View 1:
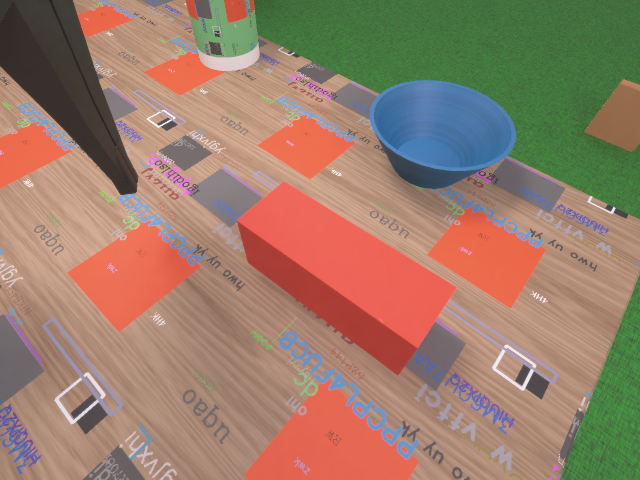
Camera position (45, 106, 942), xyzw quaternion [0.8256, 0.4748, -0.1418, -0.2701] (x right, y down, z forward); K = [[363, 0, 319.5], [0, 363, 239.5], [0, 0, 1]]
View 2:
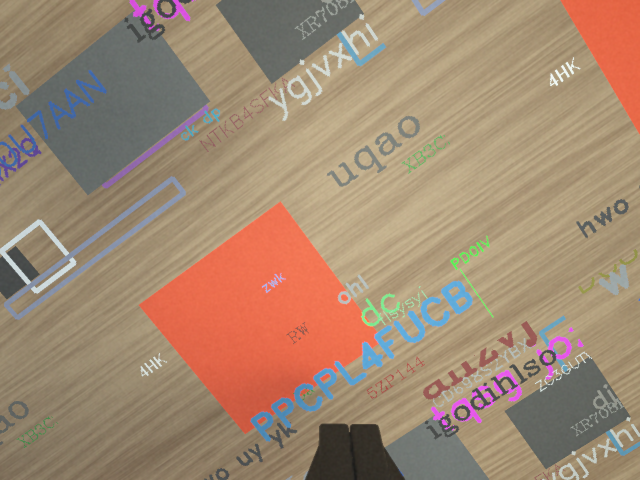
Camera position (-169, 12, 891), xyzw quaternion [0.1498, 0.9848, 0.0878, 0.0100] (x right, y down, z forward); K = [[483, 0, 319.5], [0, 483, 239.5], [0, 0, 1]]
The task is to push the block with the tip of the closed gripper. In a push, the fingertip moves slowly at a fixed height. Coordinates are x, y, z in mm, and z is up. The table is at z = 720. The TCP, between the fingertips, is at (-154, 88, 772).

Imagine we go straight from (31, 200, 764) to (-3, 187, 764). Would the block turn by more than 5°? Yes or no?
No
